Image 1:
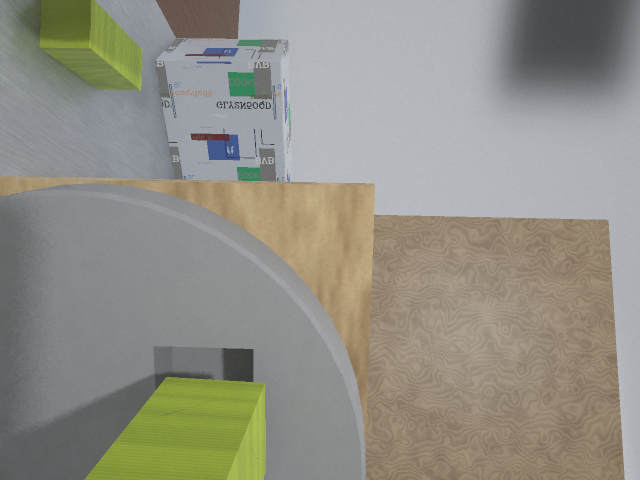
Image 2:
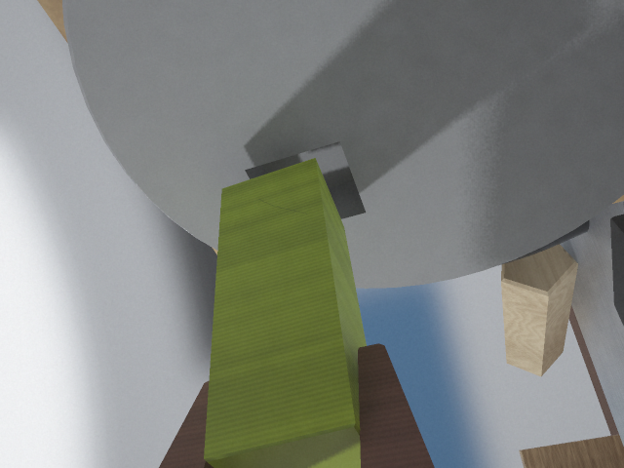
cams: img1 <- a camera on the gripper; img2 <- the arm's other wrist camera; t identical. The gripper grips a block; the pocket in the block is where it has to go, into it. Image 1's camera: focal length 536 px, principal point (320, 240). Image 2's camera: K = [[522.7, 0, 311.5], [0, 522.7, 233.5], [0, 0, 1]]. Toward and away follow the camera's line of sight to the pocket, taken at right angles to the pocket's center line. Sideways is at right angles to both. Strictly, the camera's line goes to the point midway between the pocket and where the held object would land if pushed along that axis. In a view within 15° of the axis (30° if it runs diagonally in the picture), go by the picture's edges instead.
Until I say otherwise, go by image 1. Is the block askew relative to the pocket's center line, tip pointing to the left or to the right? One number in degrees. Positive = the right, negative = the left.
3
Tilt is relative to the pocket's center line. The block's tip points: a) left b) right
b
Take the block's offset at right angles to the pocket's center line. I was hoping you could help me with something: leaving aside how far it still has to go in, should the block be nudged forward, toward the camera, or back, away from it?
forward
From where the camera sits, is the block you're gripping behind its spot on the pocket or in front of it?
Behind
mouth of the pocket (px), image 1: (204, 394)
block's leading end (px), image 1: (216, 424)
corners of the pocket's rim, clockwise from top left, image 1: (153, 346), (253, 349), (254, 440), (157, 437)
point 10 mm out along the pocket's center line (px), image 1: (188, 425)
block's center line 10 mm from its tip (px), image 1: (197, 462)
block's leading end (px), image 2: (285, 207)
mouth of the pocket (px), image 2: (308, 192)
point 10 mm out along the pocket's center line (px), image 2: (309, 231)
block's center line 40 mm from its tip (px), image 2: (302, 436)
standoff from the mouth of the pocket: 5.4 mm
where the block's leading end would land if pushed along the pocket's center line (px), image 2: (285, 187)
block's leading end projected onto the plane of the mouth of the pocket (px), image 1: (223, 407)
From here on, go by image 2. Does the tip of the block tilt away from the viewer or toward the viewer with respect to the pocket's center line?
away
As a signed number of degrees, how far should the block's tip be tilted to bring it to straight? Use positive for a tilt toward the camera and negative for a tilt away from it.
+2°
